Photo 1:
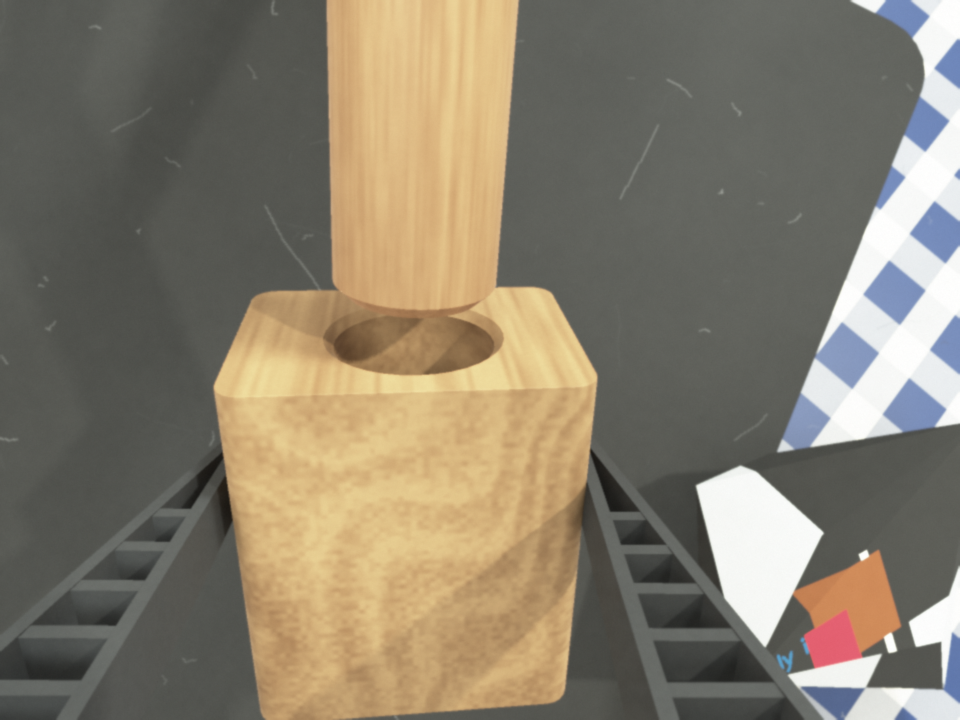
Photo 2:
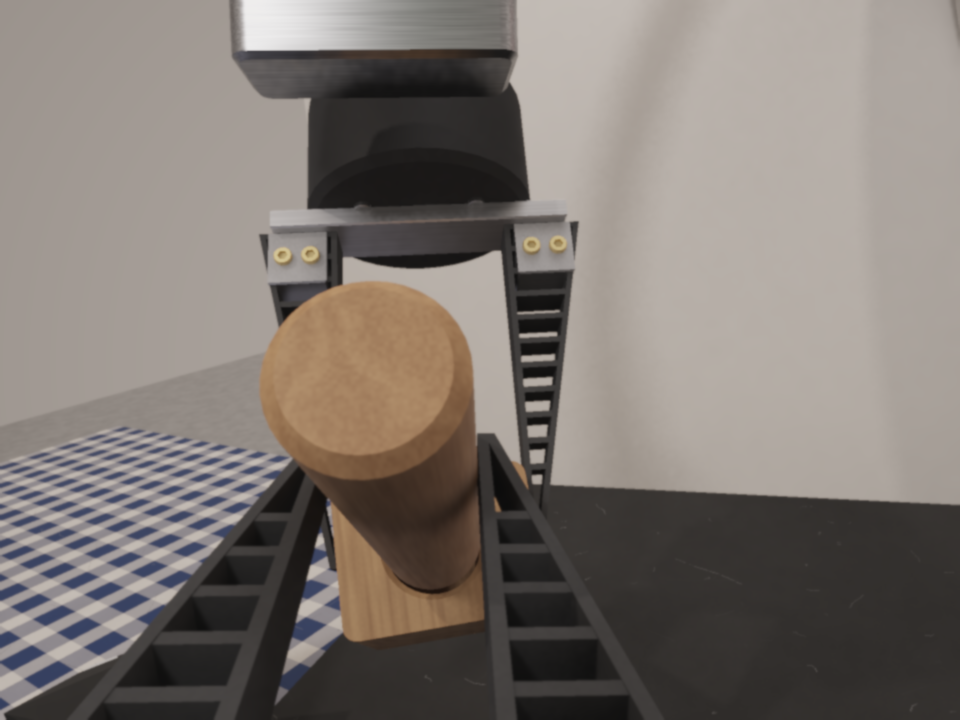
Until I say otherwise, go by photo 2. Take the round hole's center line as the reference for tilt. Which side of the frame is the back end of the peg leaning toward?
Left
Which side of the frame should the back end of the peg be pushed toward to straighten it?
Right
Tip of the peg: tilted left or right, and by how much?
Right by 2°
